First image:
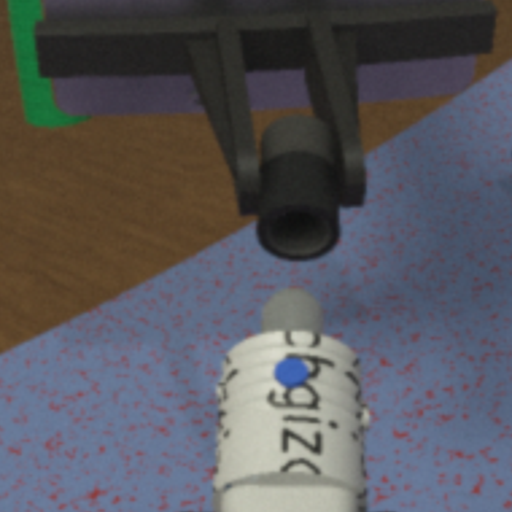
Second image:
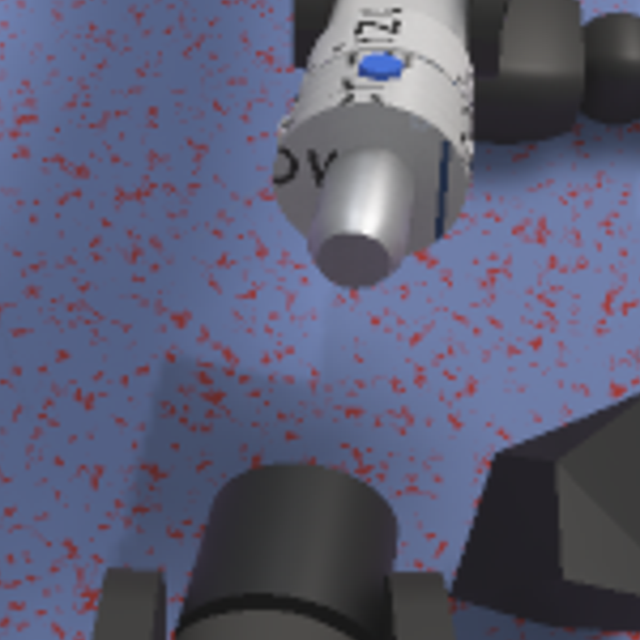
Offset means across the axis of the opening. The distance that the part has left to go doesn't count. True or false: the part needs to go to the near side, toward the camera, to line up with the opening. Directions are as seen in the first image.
False
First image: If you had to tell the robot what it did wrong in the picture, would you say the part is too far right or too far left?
I'd say it's too far left.
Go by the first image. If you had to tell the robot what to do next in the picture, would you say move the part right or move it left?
I'd say move it right.
